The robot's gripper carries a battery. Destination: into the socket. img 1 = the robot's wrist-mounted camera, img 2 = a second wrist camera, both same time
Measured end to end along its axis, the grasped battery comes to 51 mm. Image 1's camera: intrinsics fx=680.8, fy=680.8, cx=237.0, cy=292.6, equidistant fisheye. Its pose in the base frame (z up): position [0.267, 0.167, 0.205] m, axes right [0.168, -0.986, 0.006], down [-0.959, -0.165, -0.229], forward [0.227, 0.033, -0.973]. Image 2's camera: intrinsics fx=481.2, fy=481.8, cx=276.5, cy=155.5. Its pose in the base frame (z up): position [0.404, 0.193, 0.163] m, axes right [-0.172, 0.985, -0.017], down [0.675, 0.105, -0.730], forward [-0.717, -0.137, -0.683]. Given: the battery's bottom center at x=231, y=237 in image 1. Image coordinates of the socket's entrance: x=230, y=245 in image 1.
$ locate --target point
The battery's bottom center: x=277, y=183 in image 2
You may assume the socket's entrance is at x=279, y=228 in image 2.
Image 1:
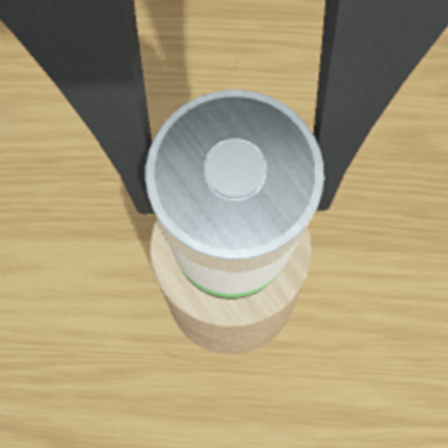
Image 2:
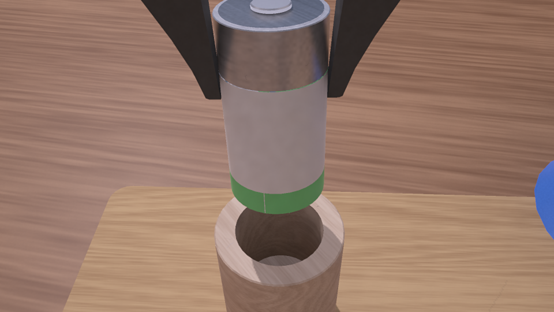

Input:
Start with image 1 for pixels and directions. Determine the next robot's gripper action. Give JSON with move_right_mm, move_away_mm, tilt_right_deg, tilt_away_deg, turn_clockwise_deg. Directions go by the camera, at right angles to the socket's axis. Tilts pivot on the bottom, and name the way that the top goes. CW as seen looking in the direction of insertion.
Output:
{"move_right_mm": -0.2, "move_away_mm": 3.2, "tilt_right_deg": -1, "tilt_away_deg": 7, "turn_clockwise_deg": 0}
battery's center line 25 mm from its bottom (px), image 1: x=232, y=210
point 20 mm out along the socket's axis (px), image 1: x=230, y=218
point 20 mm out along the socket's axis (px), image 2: x=278, y=182
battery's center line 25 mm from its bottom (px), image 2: x=274, y=106
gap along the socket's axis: 16.3 mm
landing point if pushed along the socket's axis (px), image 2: x=278, y=220
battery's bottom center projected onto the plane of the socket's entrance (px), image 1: x=231, y=258
